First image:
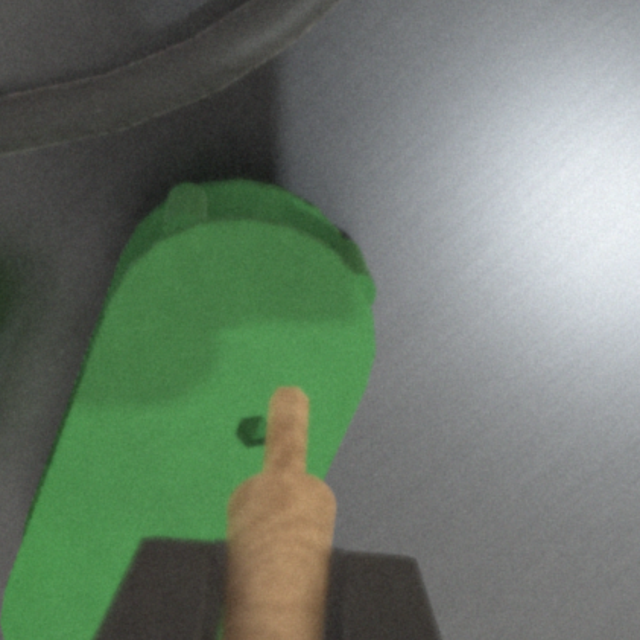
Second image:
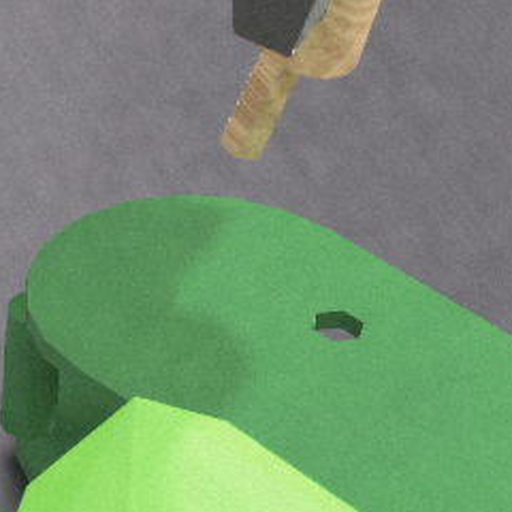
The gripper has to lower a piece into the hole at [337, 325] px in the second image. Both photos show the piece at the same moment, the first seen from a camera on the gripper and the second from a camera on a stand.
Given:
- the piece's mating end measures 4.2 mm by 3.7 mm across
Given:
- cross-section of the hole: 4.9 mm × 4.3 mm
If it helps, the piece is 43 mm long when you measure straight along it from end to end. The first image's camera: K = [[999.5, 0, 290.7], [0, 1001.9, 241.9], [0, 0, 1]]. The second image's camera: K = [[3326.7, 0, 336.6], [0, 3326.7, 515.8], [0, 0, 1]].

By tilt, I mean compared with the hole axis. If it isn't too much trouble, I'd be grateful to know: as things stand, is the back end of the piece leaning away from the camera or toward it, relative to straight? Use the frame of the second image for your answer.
Toward
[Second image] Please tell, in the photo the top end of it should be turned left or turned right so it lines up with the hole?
left
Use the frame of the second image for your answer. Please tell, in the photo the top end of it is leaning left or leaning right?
right
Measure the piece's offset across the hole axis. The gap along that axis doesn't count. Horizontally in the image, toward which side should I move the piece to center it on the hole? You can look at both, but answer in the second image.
The right.
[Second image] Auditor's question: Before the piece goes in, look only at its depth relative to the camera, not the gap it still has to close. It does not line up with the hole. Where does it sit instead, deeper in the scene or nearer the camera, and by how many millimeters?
Deeper in the scene, 6.5 mm
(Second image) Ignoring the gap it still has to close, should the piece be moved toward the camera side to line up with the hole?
Yes
